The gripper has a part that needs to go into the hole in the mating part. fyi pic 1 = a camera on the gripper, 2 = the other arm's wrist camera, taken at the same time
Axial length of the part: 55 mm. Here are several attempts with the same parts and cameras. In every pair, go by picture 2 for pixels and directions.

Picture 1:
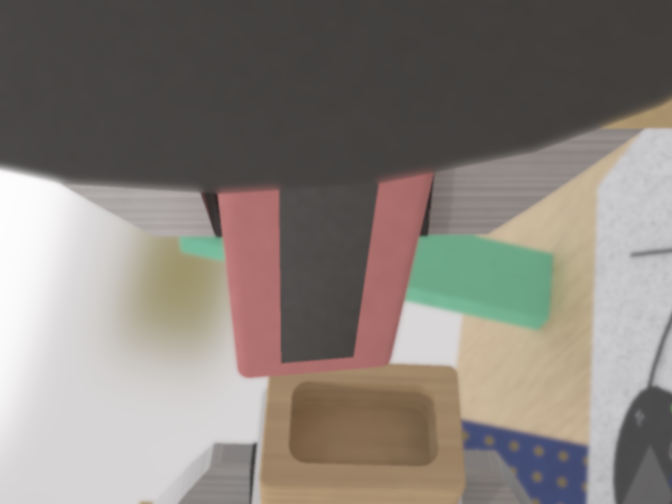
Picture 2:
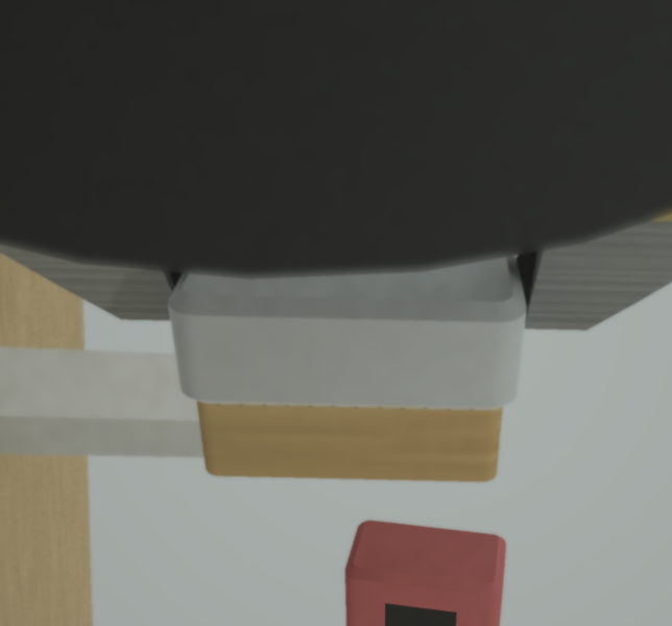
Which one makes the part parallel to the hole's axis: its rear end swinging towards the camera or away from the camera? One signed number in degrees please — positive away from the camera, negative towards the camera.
+2
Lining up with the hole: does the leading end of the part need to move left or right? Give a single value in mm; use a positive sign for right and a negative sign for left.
-9.6
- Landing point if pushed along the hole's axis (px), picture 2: (432, 412)

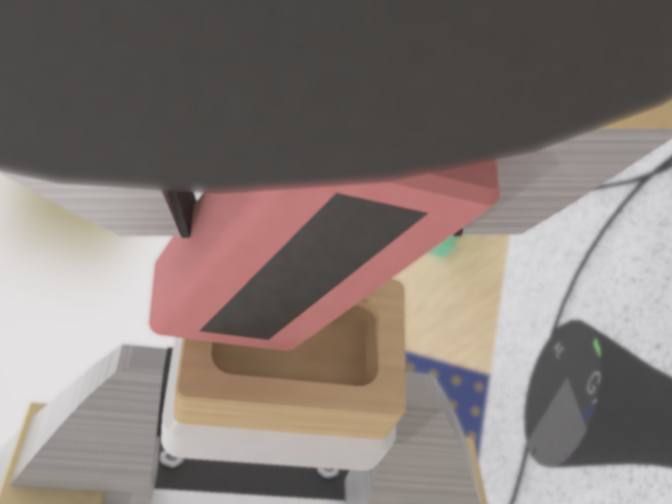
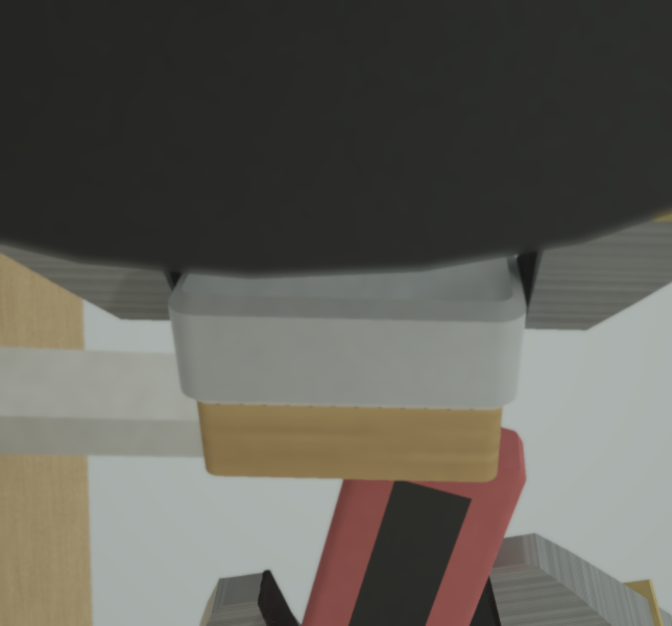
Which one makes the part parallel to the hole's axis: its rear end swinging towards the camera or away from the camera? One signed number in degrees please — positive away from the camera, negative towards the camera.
+6
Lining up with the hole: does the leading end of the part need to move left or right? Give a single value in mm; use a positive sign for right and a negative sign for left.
-11.4
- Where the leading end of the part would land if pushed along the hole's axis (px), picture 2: (447, 412)

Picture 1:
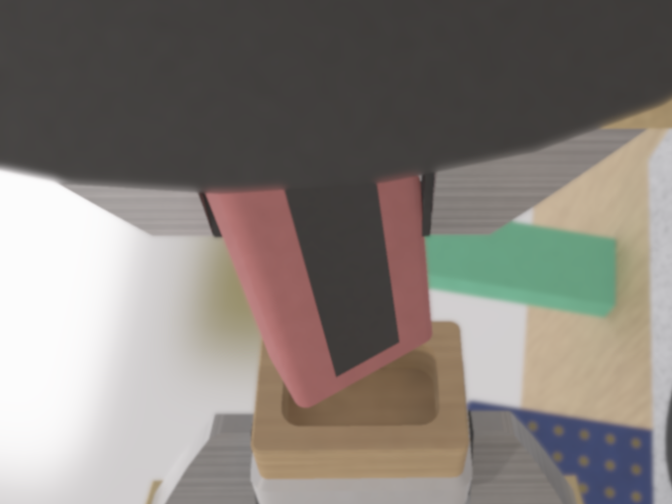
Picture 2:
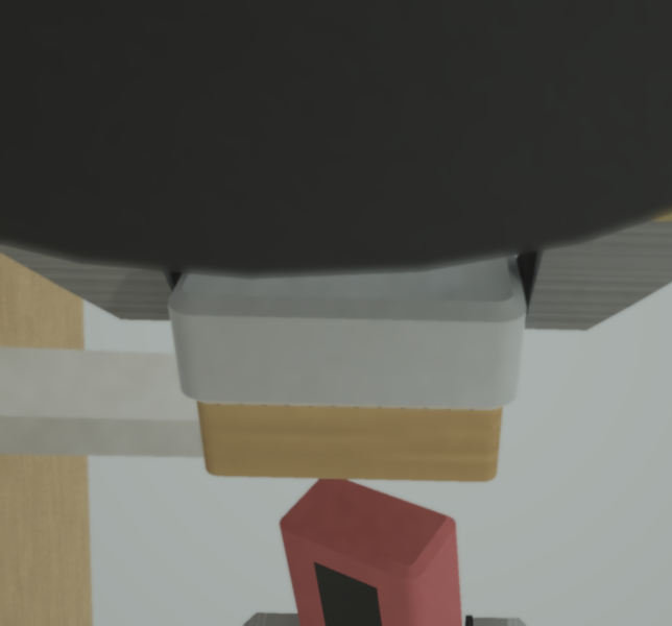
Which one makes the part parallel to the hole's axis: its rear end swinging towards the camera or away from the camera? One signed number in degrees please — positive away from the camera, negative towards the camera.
0
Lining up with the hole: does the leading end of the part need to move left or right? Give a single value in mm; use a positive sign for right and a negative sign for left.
-0.9
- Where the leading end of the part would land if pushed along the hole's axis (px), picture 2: (364, 428)

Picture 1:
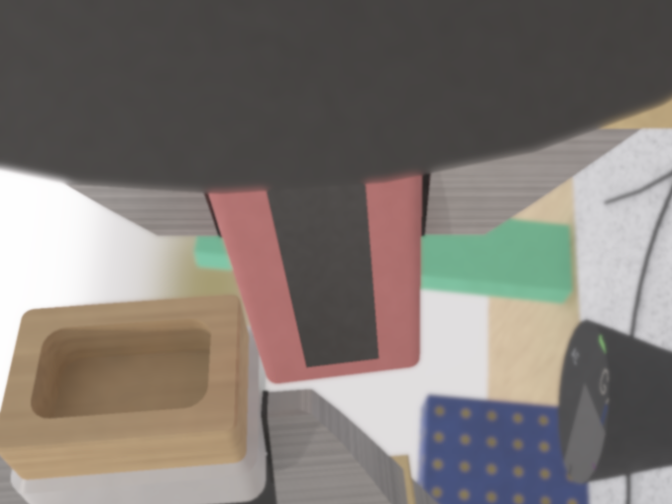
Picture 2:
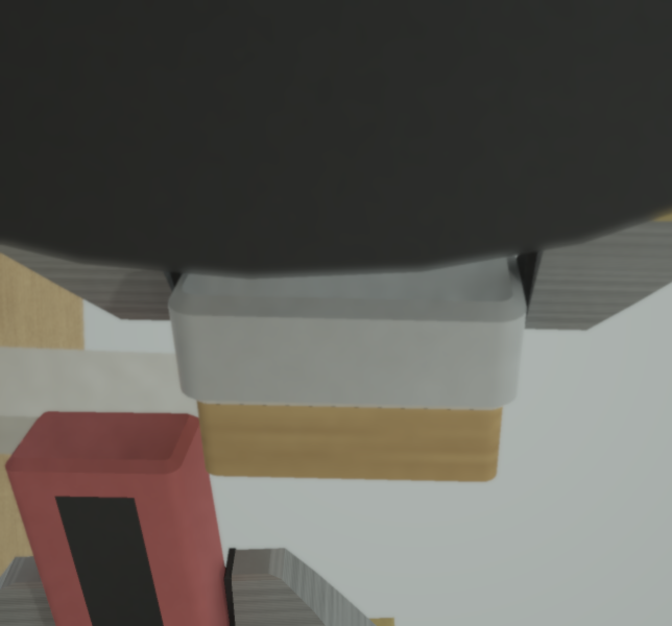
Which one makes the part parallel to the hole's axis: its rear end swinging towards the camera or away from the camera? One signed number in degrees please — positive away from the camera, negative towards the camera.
+1
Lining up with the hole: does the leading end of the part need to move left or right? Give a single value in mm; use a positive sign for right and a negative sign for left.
+31.3
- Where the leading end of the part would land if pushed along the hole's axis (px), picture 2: (100, 415)

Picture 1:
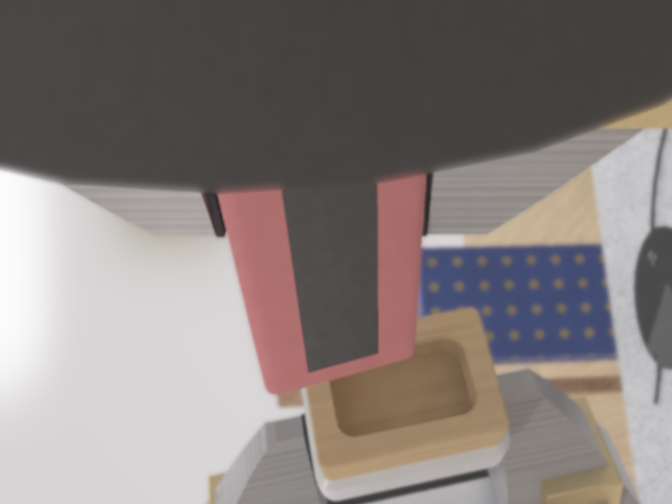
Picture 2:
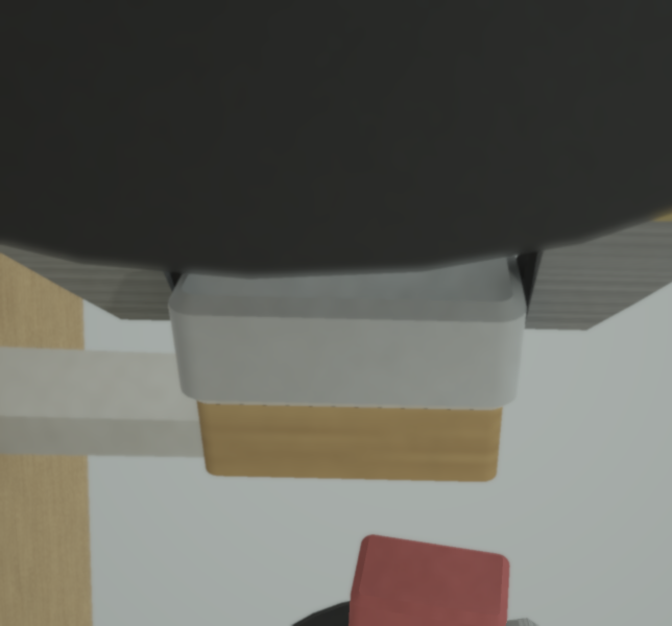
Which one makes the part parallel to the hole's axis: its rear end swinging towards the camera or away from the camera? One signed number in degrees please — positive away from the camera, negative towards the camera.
-10
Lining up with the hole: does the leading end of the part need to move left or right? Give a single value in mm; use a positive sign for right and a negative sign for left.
-10.3
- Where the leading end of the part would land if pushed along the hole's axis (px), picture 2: (439, 421)

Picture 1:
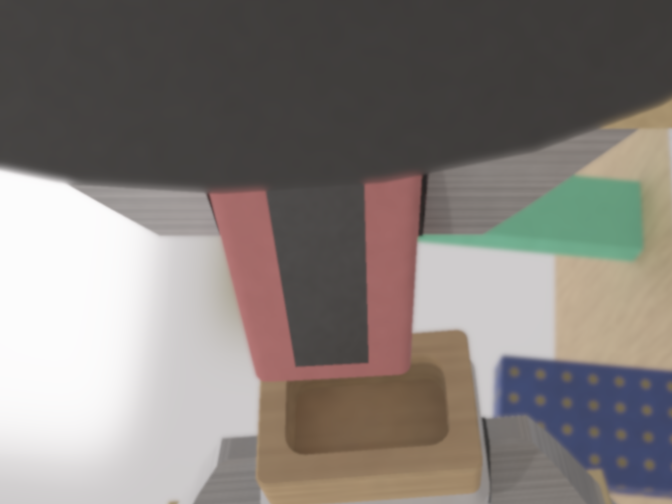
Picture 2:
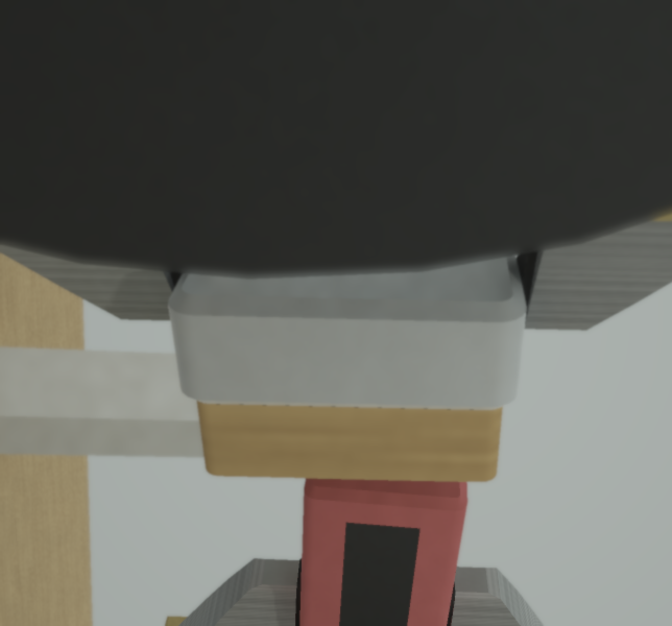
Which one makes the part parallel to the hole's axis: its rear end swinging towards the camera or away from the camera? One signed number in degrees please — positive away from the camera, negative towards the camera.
-3
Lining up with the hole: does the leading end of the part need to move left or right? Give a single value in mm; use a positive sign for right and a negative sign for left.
-4.0
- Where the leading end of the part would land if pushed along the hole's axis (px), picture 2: (388, 398)
